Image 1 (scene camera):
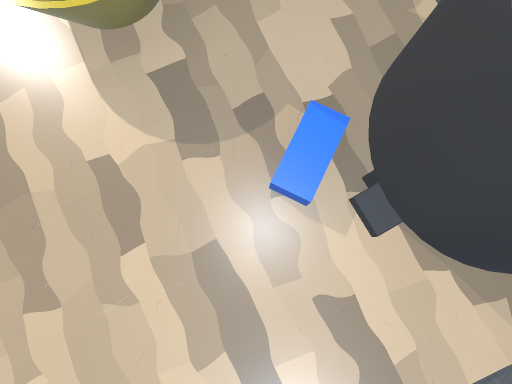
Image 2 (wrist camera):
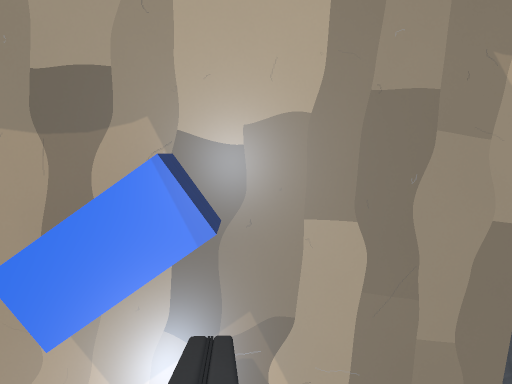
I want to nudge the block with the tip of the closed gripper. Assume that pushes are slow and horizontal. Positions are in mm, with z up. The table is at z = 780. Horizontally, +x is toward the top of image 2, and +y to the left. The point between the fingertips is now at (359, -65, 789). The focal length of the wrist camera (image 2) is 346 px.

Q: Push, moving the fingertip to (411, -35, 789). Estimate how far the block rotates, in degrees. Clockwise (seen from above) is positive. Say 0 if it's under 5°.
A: -56
